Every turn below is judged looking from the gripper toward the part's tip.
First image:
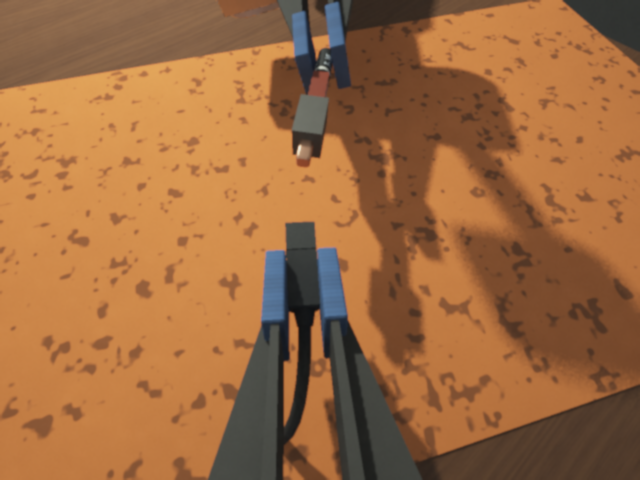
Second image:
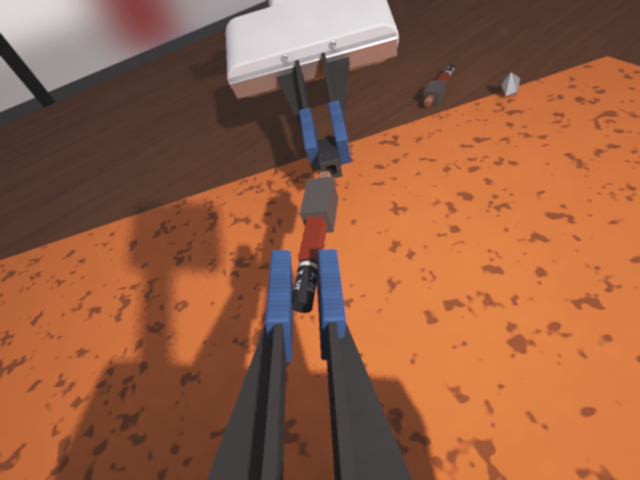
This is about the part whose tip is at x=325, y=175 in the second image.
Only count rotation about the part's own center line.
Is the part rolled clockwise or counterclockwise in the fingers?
counterclockwise
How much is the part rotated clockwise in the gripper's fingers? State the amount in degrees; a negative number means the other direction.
-16
